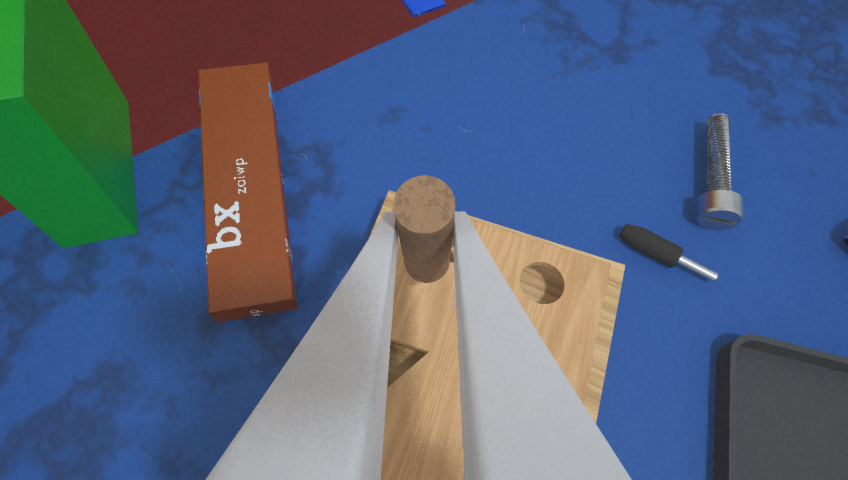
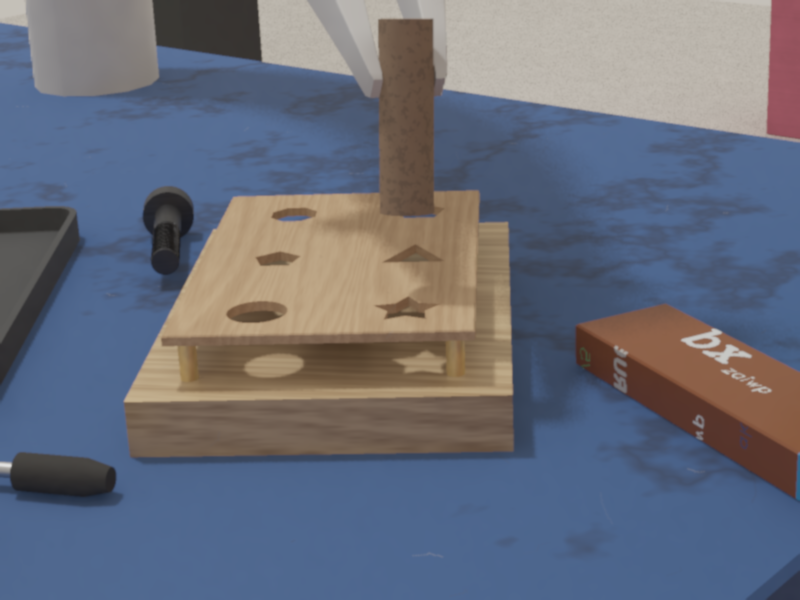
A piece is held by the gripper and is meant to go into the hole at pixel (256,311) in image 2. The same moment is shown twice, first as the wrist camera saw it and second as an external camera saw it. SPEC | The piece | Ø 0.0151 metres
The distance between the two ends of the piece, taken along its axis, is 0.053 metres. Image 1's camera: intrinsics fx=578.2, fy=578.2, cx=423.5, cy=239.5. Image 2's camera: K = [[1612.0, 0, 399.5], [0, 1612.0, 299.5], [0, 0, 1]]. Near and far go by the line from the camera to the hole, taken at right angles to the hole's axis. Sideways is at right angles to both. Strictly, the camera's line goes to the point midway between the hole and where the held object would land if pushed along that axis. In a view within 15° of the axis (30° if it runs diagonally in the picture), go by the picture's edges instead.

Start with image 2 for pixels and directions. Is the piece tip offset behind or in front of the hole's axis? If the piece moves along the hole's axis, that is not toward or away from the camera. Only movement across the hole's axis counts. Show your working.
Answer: Image 2: leading end at [407, 212], hole at [256, 311]
Image 1: leading end at [426, 260], hole at [542, 282]
Let g be the gap along the axis, d the offset away from image 2's camera, and s the offset to the right in image 2
s ≈ 42.9 mm
In image 2 it looks 24.1 mm out along the axis: 0.94 g + 0.35 d - 0.02 s = 24.1
In image 1 it looks -14.5 mm out along the axis: 0.45 g - 0.82 d - 0.36 s = -14.5
Solving: g = 22.4 mm, d = 11.1 mm
So: behind

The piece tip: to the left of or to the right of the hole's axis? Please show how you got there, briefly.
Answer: Leading end at [407, 212], hole at [256, 311]
Gap along the axis ≈ 22.4 mm
Pushed straight in, it lands at [410, 288]
Its miss has a component of 154.6 px to the right
Scale that way ≈ 3.6 px/mm
Offset = 154.6 / 3.6 = 42.9 mm
So: right

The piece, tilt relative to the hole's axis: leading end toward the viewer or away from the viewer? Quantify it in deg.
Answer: 10 degrees toward

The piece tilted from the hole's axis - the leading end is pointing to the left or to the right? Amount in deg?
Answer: 3 degrees left
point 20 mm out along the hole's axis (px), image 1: [556, 260]
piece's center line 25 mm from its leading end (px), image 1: [425, 238]
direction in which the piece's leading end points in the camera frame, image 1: [0.02, 0.29, 0.96]
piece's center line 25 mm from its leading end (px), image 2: [406, 122]
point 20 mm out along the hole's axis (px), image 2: [251, 242]
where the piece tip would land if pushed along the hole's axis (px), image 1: [422, 285]
